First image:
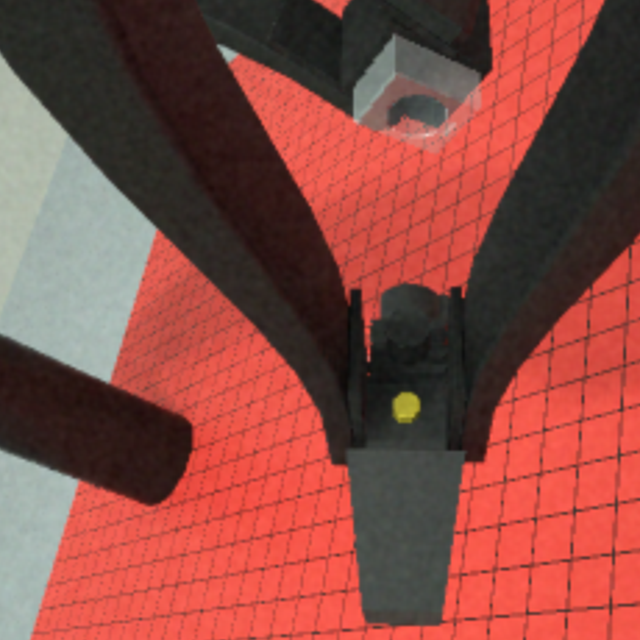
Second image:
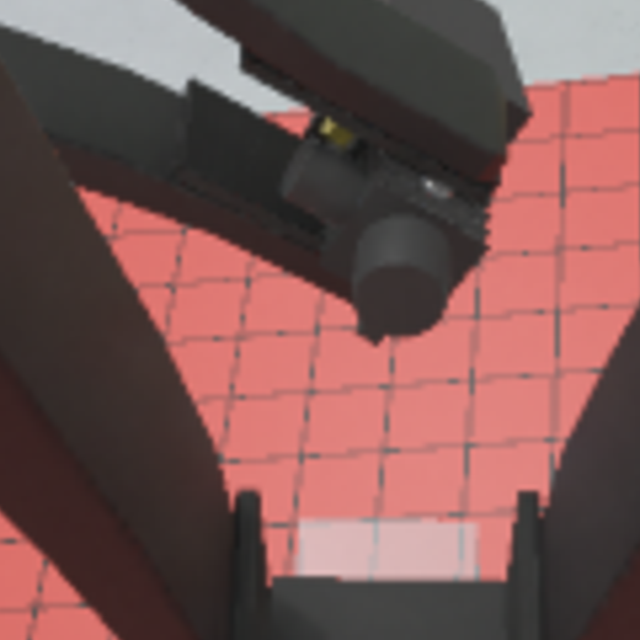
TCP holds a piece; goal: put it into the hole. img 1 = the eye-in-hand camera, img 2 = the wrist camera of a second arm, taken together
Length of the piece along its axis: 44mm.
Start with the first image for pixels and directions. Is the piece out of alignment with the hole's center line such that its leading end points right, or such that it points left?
right
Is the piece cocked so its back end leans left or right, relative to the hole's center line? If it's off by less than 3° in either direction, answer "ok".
ok
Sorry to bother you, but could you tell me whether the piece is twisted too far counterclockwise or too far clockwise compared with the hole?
Counterclockwise
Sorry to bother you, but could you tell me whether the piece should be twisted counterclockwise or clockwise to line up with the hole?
Clockwise
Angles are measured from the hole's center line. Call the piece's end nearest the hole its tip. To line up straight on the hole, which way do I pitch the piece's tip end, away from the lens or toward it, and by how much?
Away from the lens, 3°
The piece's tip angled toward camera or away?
toward
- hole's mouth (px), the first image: [416, 116]
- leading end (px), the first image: [409, 297]
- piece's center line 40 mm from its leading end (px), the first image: [403, 586]
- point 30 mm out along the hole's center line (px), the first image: [420, 287]
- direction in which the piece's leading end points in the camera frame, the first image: [0.03, -0.93, 0.36]
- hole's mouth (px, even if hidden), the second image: [387, 590]
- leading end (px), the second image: [399, 301]
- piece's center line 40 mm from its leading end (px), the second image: [423, 39]
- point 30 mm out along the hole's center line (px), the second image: [390, 327]
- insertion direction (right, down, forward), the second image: [-0.01, 0.79, -0.62]
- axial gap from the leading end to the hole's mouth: 32 mm
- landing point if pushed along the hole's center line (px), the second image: [397, 577]
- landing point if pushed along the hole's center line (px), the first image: [406, 116]
